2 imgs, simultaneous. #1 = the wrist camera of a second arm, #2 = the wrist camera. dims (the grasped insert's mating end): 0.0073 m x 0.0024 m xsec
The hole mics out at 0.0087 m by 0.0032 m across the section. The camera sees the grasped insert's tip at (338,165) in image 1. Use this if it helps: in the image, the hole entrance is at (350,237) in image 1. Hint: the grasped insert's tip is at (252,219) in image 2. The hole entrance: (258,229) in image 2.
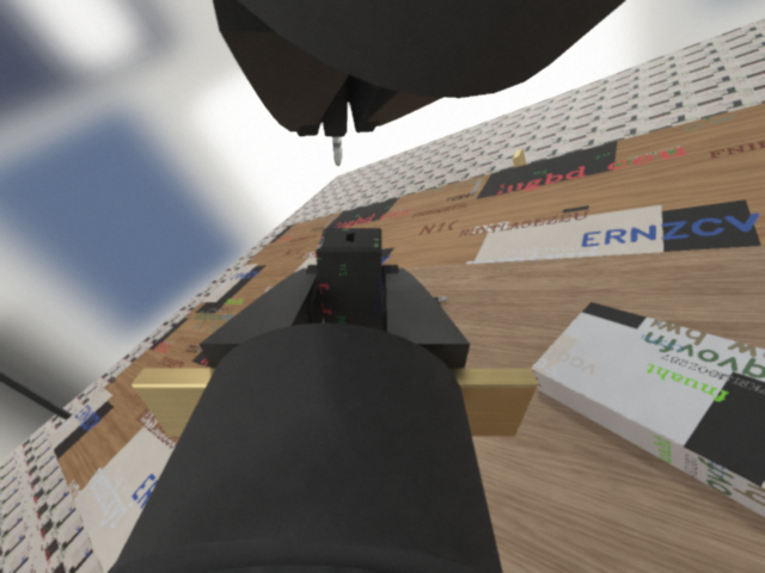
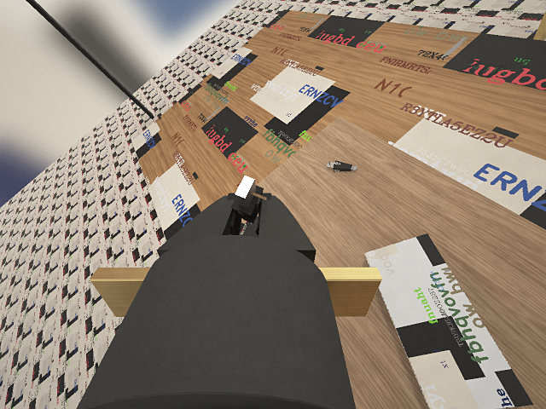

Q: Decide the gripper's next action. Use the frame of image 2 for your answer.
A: Shift the grasped insert 2.5 mm right. Then guide it straight in.

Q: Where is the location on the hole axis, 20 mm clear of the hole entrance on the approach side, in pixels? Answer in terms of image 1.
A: (346,182)

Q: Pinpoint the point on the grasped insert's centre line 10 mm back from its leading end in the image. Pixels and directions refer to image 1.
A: (336,131)

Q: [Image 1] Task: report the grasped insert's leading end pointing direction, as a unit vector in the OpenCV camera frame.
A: [0.00, 0.83, 0.56]

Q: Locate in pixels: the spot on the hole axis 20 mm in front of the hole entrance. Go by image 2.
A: (257,222)

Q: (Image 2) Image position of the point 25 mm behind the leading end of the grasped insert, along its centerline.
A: (249,206)

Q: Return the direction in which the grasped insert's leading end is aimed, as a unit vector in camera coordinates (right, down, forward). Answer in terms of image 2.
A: [-0.01, 0.35, 0.94]

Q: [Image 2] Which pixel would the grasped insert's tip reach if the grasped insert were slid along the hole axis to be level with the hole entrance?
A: (255,229)

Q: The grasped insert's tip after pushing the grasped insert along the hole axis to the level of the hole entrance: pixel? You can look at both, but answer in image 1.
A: (343,238)

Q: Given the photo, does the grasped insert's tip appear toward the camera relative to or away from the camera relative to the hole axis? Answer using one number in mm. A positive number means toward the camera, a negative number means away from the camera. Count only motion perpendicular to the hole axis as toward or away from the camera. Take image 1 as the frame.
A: +0.8
